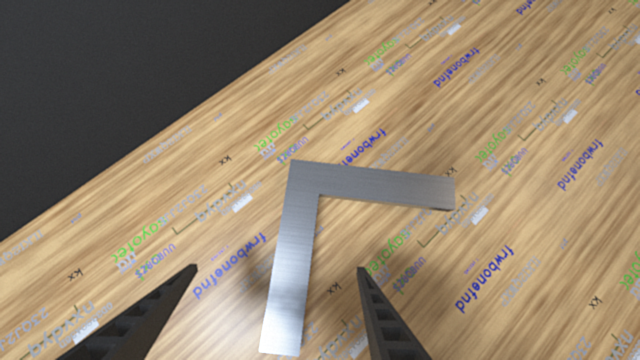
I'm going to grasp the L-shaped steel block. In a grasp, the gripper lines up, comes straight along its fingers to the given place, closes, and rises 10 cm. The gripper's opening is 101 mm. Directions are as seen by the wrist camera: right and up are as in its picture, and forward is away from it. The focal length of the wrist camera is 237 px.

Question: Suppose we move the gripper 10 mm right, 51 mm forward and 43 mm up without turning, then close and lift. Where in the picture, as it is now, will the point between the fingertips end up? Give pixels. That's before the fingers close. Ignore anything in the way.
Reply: (300, 195)

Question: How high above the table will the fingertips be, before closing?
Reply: 16 mm

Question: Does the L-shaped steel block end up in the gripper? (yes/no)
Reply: no

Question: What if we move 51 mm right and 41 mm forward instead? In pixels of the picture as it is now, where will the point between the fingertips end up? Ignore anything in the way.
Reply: (348, 249)

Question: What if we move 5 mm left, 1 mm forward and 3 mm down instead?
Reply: (269, 272)

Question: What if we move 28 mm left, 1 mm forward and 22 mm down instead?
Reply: (234, 303)

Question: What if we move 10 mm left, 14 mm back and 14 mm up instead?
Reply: (256, 253)

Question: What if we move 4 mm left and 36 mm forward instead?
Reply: (280, 251)

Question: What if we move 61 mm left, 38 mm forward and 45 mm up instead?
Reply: (209, 194)

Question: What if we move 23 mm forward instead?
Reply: (282, 257)
